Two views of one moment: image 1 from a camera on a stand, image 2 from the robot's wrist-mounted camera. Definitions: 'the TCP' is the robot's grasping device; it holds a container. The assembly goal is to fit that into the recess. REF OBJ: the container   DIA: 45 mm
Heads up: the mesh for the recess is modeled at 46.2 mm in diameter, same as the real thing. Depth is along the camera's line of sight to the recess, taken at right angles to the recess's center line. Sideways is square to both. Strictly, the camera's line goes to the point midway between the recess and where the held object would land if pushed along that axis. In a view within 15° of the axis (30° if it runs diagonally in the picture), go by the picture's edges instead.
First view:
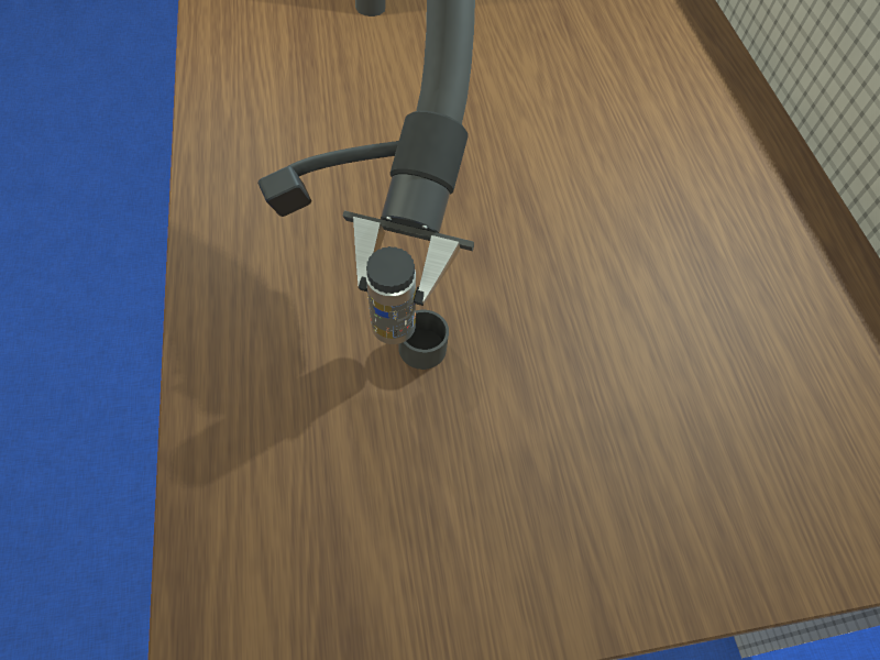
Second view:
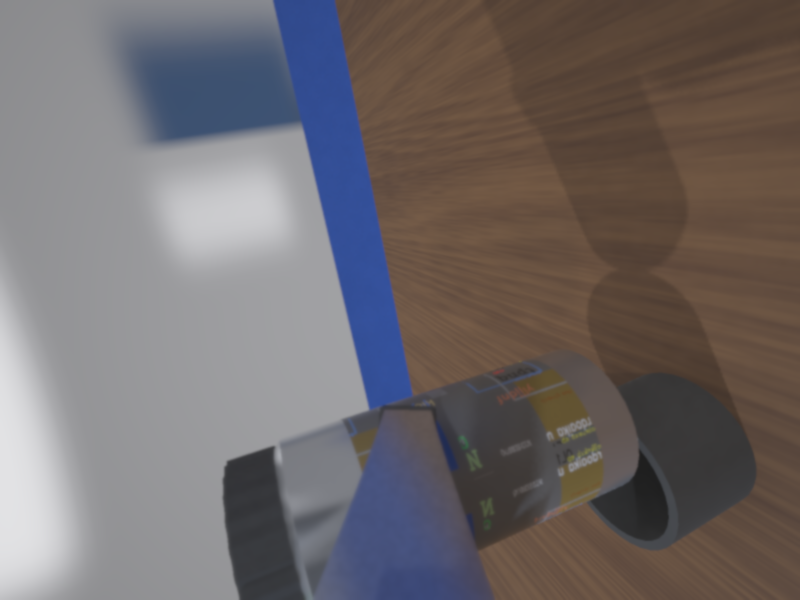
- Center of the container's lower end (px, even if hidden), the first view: (393, 325)
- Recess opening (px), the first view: (424, 330)
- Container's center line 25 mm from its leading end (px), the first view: (392, 313)
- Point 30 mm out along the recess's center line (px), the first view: (425, 315)
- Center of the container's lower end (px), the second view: (585, 414)
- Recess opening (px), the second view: (609, 474)
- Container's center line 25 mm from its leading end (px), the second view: (520, 438)
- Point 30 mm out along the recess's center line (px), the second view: (543, 509)
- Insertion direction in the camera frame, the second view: [0.91, -0.27, 0.31]
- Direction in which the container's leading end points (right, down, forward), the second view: [0.93, -0.24, 0.28]
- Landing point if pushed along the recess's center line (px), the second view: (612, 401)
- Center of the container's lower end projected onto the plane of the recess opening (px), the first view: (393, 331)
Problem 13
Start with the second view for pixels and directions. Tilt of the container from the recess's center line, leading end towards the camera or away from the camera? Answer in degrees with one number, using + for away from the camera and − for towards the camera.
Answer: 0
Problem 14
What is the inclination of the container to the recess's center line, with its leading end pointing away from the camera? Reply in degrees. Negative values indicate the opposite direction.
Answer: 0
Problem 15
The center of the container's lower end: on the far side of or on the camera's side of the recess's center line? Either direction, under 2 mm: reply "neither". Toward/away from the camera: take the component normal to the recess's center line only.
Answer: Camera's side
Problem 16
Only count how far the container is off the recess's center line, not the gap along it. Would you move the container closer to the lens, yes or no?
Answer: No
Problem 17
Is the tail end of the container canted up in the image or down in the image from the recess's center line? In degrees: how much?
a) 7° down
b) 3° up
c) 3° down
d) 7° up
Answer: b
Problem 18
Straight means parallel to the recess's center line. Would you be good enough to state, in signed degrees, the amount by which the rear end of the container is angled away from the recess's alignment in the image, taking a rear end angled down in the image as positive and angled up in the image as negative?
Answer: -3°
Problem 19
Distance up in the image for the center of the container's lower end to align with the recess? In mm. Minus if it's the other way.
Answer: -20.0
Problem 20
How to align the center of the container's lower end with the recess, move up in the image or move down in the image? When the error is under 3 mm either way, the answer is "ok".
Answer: Down
